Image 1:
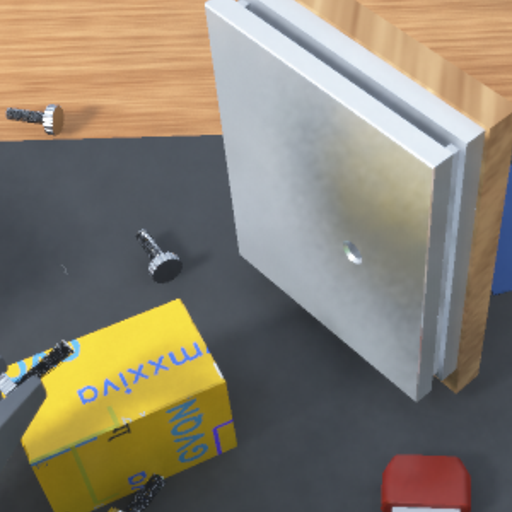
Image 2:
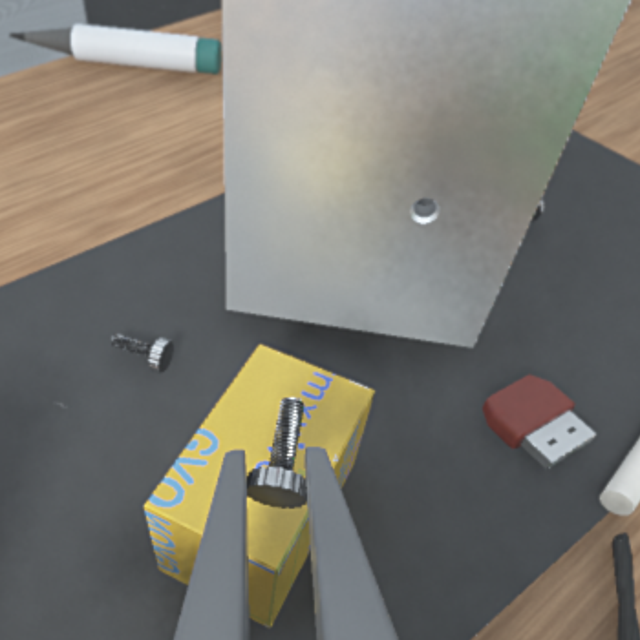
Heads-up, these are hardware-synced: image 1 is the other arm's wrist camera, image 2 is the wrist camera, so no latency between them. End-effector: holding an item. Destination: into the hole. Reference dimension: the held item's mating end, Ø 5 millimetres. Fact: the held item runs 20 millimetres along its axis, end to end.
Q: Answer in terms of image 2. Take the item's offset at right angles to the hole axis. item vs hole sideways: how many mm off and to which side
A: 25.0 mm, left
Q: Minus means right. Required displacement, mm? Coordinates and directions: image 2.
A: -25.0 mm
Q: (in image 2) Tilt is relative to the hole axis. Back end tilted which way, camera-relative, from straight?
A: Away from the camera.
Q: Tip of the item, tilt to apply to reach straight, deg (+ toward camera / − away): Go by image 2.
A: -9.4°
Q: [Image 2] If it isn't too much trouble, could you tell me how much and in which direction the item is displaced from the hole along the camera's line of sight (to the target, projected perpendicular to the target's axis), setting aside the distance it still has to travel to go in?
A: 8.3 mm toward the camera
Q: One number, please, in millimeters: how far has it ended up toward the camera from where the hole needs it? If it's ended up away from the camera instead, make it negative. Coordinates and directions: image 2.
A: +8.3 mm
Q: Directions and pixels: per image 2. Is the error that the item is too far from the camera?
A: No
